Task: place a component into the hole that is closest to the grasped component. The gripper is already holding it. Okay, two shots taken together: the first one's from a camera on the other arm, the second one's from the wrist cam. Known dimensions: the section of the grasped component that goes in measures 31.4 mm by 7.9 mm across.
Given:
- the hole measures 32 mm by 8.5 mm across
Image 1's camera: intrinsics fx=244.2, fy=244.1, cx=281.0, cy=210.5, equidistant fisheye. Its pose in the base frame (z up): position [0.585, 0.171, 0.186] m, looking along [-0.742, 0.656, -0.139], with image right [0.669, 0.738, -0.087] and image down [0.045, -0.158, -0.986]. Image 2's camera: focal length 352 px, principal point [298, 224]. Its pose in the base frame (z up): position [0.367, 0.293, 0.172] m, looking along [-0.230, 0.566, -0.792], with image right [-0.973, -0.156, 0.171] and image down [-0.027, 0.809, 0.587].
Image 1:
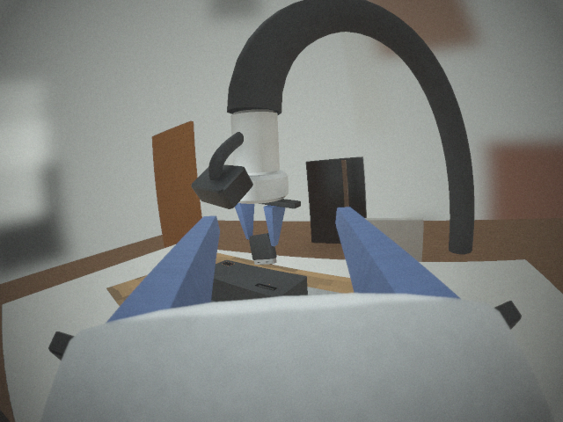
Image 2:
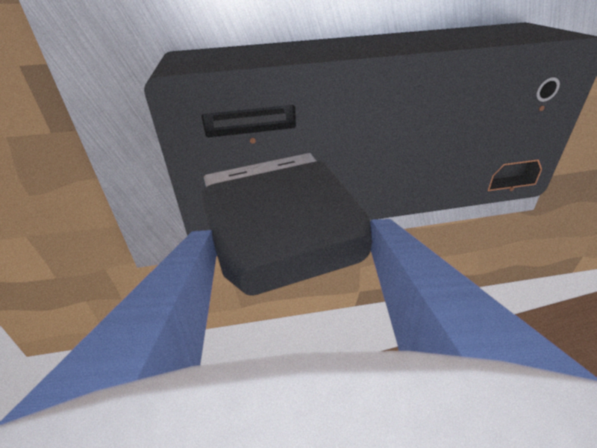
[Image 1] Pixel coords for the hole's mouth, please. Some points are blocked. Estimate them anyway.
[265, 286]

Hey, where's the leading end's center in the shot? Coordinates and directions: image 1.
[265, 263]

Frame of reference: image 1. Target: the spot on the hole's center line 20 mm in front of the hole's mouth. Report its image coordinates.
[264, 272]

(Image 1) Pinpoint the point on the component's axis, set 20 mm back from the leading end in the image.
[262, 247]

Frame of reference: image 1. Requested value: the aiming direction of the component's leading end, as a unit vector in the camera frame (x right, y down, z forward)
[0.18, 0.98, -0.05]

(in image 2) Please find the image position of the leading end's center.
[260, 174]

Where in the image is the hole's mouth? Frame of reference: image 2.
[250, 121]

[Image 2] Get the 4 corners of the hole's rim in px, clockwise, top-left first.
[200, 114], [295, 104], [296, 128], [205, 138]

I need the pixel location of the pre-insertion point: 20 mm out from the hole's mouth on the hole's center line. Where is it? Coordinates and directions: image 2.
[254, 144]

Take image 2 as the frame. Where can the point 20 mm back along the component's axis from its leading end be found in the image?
[283, 217]

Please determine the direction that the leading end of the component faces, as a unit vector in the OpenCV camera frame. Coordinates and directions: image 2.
[-0.36, -0.62, 0.70]

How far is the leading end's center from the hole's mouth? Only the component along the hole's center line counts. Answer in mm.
30 mm

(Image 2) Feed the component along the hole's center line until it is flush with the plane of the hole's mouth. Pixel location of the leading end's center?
[253, 134]

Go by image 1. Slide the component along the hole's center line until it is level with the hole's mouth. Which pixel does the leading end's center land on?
[268, 285]

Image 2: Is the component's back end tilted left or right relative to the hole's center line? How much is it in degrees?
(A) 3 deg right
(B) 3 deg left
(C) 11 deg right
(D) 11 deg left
C

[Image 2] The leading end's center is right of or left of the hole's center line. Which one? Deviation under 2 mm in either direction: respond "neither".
neither

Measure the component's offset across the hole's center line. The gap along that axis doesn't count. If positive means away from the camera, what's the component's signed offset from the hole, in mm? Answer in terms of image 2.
+5 mm

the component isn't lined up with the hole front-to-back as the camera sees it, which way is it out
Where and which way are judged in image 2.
back, away from the camera

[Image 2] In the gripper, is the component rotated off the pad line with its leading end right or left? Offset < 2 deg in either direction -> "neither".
left

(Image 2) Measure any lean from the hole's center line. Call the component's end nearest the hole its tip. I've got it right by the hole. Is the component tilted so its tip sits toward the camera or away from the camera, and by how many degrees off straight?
Tip toward the camera, 6°

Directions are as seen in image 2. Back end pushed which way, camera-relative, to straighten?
Toward the camera.

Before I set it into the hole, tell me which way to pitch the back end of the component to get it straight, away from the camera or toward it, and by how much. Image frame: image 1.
Toward the camera by 11°

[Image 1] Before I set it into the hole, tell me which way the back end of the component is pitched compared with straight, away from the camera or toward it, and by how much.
Away from the camera by 11°

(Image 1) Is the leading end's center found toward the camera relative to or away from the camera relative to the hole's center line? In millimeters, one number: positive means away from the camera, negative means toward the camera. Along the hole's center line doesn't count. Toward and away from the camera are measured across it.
4
